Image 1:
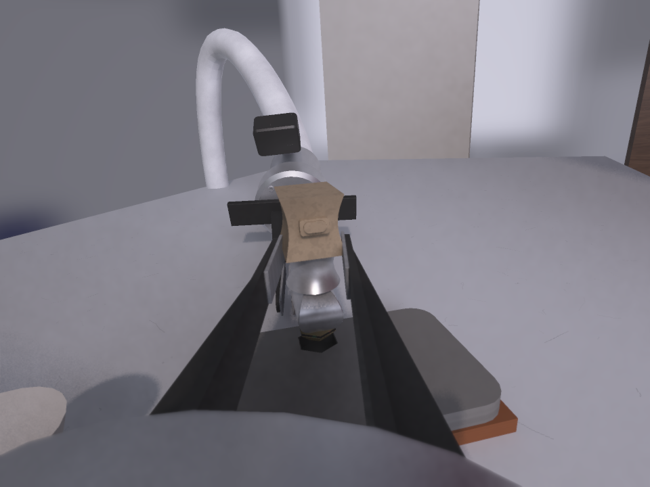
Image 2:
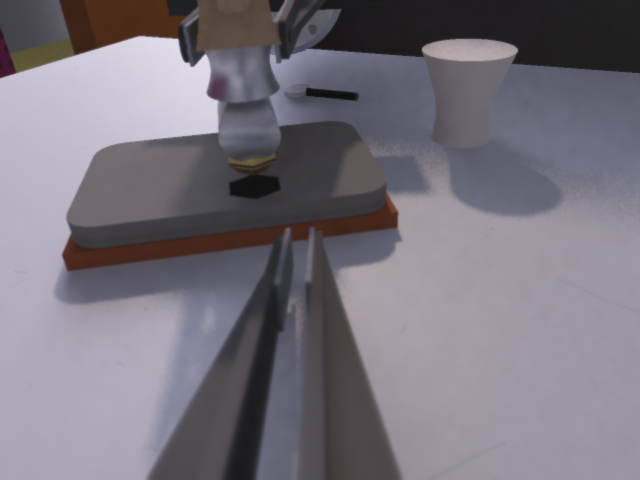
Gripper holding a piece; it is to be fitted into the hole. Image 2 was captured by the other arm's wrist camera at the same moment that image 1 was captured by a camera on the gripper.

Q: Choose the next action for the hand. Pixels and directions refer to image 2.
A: Move the piece 3.3 mm closer to the camera. Then slide it straight in.
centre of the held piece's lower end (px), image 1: (317, 335)
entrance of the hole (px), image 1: (317, 340)
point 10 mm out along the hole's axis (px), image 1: (316, 322)
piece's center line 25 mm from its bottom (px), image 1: (313, 287)
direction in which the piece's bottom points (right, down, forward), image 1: [0.06, 0.95, 0.32]
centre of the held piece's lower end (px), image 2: (253, 169)
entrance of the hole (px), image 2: (254, 186)
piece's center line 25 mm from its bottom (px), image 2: (244, 100)
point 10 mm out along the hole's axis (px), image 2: (251, 159)
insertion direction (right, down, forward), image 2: [0.05, 0.84, 0.54]
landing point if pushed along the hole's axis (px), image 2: (254, 181)
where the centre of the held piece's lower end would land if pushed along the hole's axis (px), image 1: (318, 344)
